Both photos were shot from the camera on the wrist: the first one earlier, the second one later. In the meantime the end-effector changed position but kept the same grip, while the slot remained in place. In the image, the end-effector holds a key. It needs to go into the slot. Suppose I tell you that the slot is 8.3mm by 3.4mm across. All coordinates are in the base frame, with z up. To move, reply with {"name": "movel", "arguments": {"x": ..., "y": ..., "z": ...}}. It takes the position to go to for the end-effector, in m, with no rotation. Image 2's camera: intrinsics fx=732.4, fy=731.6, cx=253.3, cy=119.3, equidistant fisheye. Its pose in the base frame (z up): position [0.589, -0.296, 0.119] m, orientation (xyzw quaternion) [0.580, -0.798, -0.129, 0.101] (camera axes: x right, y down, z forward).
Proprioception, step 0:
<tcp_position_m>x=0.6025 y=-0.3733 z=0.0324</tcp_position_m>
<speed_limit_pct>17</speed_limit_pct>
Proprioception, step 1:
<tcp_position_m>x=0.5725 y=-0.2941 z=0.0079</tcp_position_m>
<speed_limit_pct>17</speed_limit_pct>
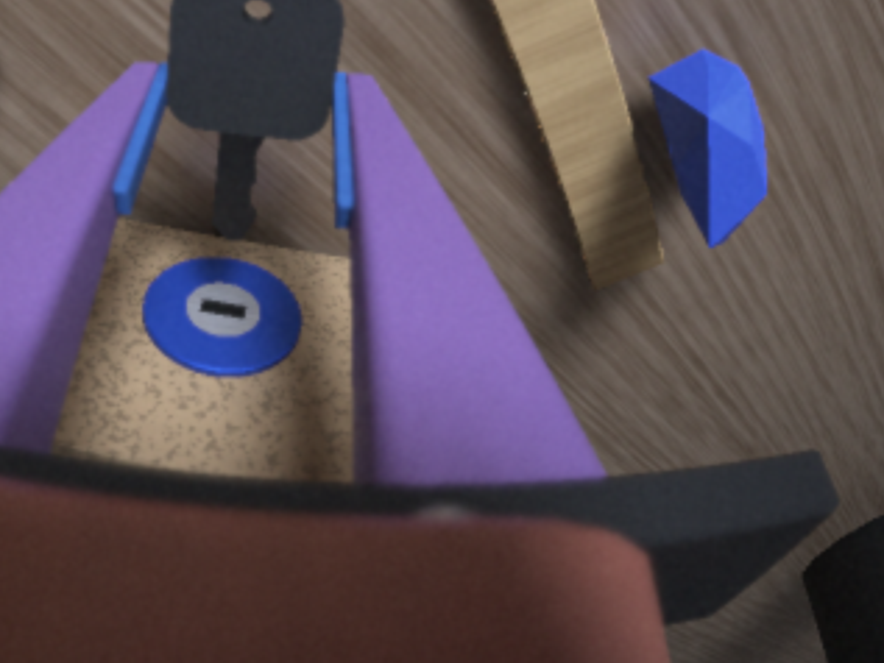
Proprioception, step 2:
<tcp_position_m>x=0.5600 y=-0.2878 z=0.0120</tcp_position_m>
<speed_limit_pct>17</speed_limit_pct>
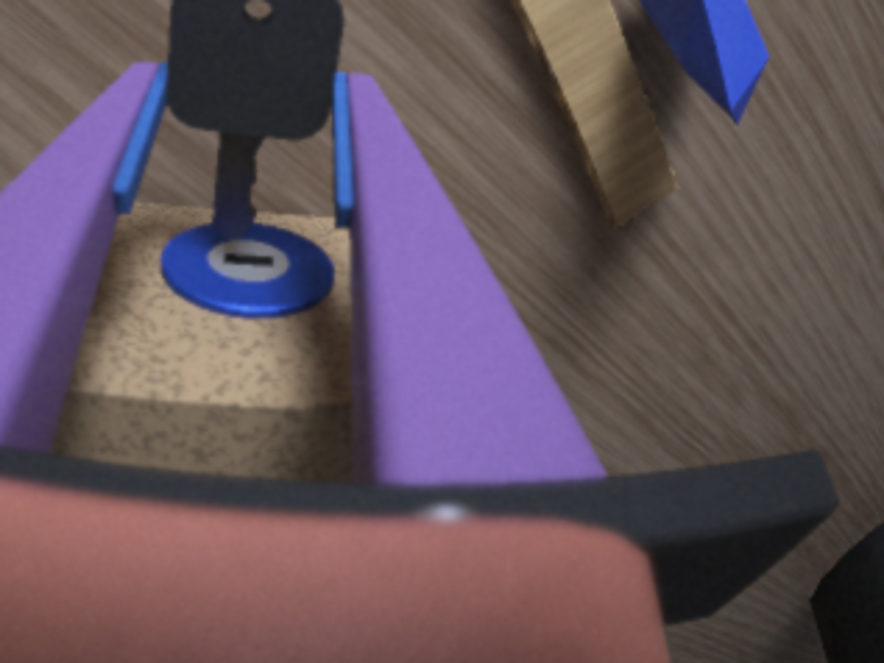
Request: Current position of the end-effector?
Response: x=0.5600 y=-0.2878 z=0.0120

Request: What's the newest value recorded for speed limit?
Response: 17%
